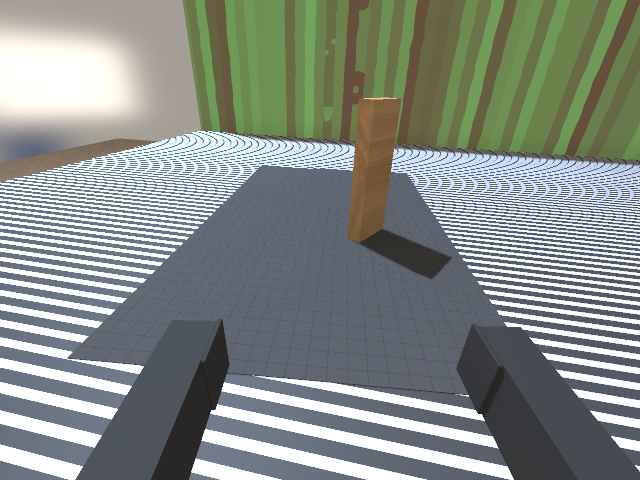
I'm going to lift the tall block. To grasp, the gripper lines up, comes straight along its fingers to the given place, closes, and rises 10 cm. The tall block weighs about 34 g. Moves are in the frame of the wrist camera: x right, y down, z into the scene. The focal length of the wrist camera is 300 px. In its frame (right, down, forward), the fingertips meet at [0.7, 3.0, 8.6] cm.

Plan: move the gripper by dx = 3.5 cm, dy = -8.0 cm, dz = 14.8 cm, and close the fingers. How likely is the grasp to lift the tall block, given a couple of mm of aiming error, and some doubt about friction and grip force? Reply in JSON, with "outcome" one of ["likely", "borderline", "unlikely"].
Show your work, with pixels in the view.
Open fingertips: [330, 173] and [417, 176]
Their height above the table: 5.9 cm
Way in: clear.
The fingers overlap it by 0.3 cm from their tips.
They meet a corner or a slope.
That's too steep for friction to hold.
Answer: {"outcome": "unlikely"}
